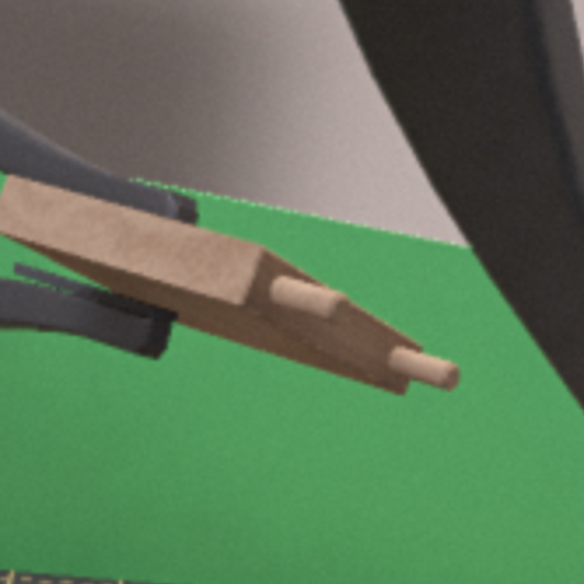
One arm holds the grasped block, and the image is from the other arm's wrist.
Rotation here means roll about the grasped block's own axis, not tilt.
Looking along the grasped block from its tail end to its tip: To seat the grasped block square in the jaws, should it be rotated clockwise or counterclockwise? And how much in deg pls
10 deg clockwise
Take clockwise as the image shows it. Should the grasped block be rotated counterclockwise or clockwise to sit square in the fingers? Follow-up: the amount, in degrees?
10 deg counterclockwise
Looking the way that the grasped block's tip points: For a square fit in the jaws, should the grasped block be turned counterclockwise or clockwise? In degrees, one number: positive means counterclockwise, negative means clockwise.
-10
